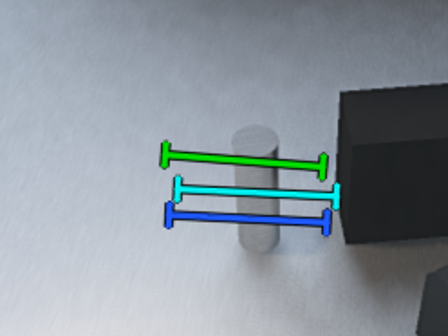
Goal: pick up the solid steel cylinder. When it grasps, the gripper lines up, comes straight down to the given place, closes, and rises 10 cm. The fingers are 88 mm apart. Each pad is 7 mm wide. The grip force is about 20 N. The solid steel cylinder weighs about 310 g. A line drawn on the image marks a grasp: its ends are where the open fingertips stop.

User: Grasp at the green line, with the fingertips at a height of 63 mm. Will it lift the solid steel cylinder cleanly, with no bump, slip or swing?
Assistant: Yes.
